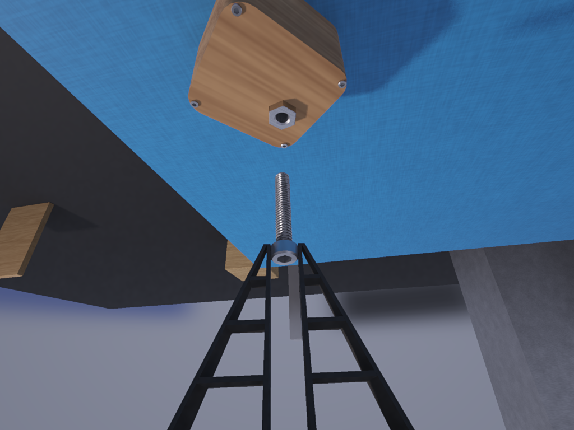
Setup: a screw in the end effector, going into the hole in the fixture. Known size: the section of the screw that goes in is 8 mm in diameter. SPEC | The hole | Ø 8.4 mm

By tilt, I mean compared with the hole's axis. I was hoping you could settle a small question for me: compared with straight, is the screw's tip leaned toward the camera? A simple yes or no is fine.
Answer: No
